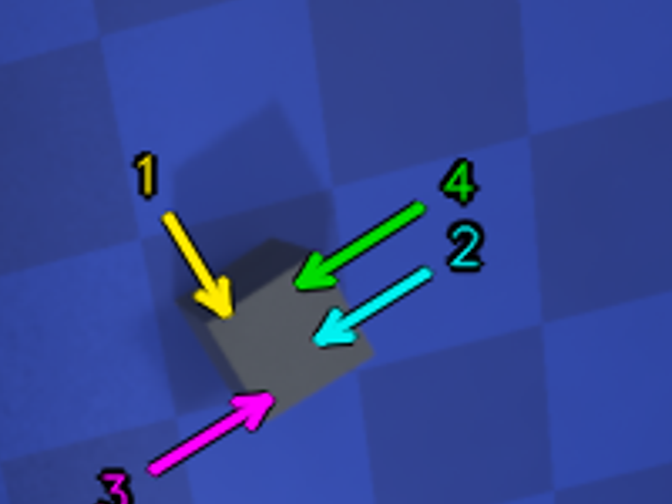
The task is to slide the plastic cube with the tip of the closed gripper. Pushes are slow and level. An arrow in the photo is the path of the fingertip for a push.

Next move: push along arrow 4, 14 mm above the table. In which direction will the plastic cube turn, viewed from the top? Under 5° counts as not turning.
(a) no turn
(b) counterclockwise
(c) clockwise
b
